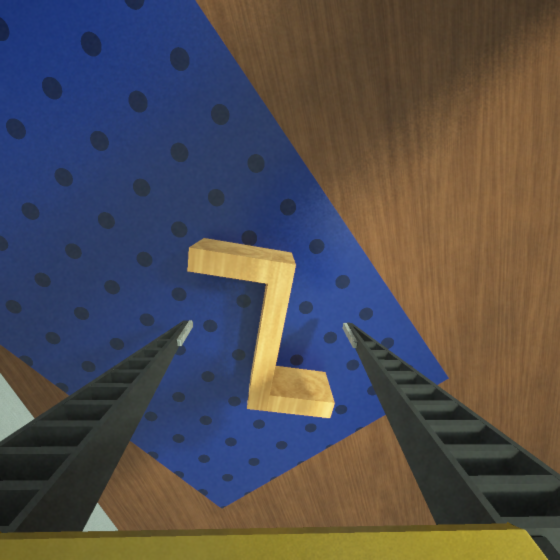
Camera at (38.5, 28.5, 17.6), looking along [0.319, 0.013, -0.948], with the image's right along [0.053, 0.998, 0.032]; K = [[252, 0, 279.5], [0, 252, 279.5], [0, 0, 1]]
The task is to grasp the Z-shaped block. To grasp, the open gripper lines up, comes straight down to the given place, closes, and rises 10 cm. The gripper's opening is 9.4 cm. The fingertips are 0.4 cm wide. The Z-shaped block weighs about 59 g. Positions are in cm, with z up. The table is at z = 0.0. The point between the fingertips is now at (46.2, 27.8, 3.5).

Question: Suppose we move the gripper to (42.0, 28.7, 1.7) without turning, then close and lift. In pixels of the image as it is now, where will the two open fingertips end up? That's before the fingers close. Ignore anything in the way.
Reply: (205, 249) and (351, 253)

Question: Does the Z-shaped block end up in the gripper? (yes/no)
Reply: no
